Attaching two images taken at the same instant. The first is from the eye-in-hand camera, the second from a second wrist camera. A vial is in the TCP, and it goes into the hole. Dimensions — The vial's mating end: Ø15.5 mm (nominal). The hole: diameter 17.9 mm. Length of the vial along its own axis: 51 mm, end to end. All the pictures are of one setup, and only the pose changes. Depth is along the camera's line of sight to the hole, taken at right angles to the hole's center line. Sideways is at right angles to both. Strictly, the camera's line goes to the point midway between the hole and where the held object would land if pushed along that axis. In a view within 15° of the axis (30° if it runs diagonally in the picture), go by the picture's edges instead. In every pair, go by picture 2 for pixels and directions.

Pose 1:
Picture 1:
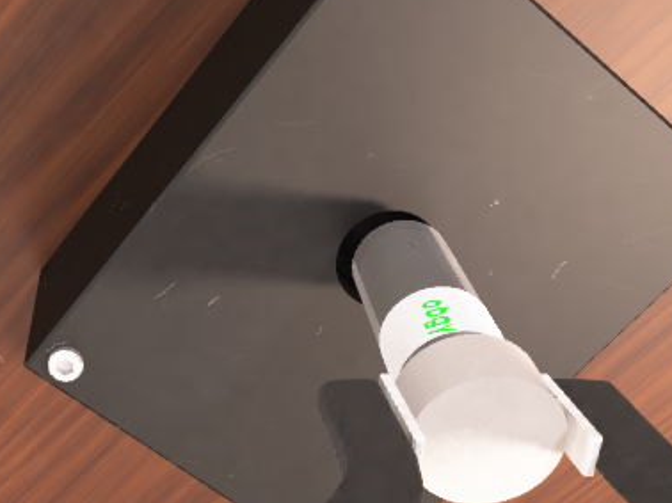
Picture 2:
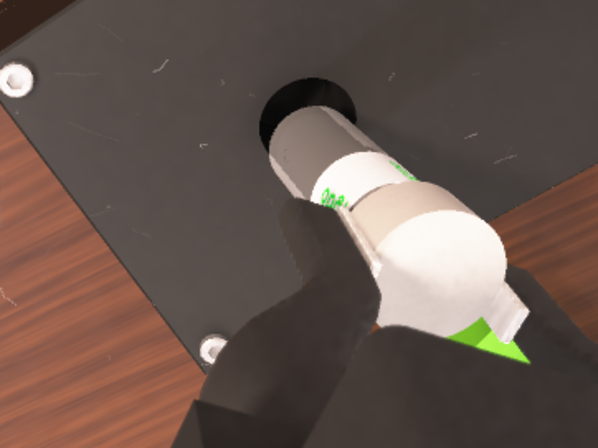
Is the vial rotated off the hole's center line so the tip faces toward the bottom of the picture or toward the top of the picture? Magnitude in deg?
3° down

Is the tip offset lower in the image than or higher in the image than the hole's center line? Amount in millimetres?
2 mm lower

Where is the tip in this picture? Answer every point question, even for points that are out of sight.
(310, 145)

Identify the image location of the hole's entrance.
(307, 124)

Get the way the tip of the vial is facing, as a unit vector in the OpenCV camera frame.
[-0.07, -0.36, 0.93]

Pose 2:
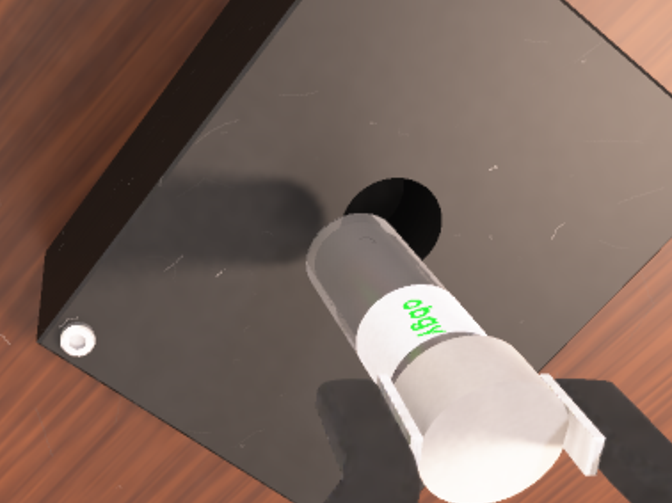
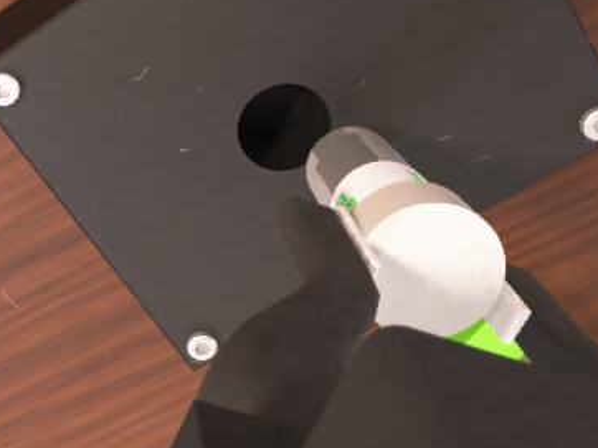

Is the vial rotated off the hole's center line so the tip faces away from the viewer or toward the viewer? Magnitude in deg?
9° away

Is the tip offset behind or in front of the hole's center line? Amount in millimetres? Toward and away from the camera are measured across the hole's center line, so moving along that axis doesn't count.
8 mm behind

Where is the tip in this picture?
(348, 167)

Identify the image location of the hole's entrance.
(284, 128)

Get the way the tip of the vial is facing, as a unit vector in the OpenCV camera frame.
[0.08, -0.27, 0.96]

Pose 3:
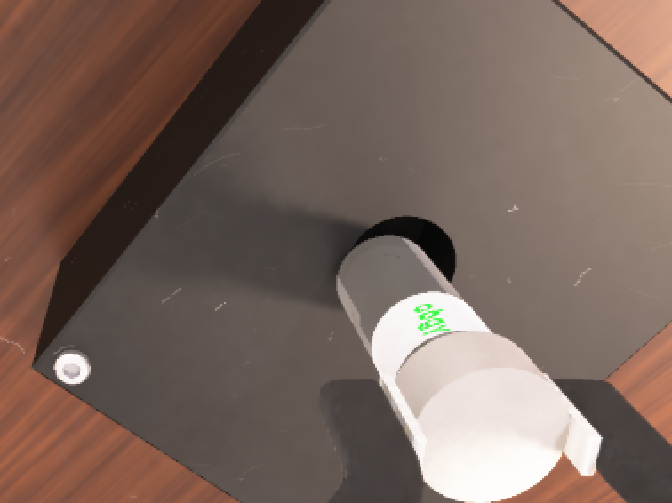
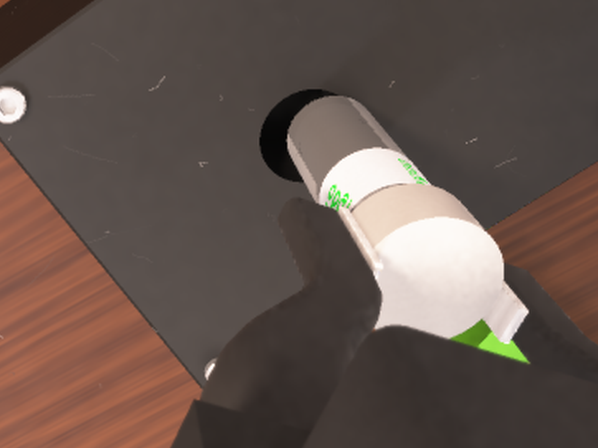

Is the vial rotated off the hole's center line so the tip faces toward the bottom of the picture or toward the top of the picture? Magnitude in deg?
1° up

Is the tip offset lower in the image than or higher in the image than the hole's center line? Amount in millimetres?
1 mm higher

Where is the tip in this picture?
(329, 135)

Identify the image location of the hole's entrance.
(308, 136)

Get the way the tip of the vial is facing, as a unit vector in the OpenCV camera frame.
[0.00, -0.41, 0.91]
